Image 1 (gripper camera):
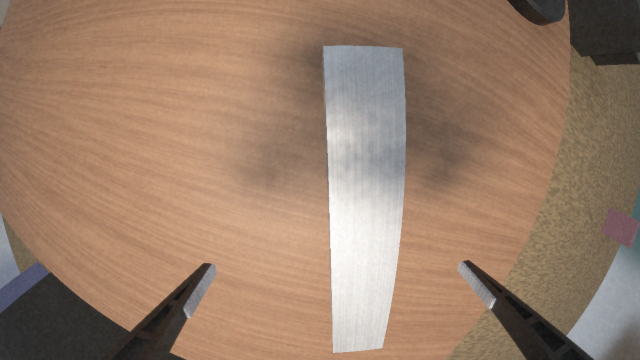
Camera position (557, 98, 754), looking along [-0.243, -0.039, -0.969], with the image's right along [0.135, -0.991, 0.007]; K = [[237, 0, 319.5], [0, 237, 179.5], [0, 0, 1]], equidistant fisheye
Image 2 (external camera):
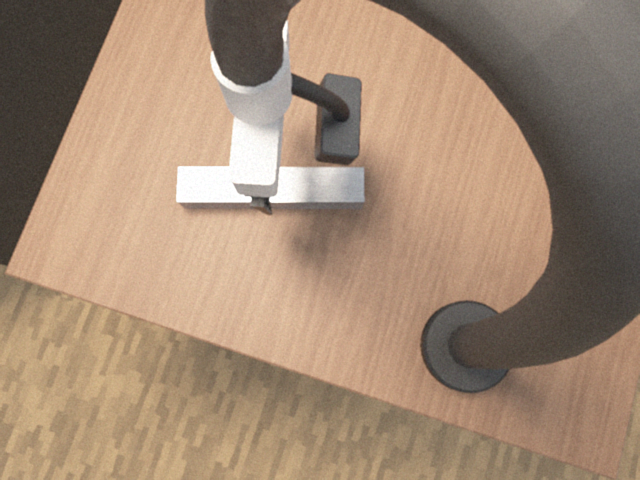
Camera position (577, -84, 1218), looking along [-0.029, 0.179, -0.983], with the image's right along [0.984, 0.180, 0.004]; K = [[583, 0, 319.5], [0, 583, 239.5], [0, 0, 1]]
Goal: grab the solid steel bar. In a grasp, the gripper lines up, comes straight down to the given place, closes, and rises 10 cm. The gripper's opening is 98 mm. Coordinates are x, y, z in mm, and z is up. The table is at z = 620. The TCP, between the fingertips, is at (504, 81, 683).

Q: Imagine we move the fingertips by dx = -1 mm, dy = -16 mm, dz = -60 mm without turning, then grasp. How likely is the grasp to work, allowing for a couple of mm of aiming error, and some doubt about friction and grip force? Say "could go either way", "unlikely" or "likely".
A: could go either way

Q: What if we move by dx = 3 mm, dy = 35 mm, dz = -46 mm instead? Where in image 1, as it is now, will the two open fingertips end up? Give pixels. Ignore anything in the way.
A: (191, 206) and (362, 211)

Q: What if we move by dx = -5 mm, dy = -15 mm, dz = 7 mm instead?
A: (248, 296) and (486, 282)
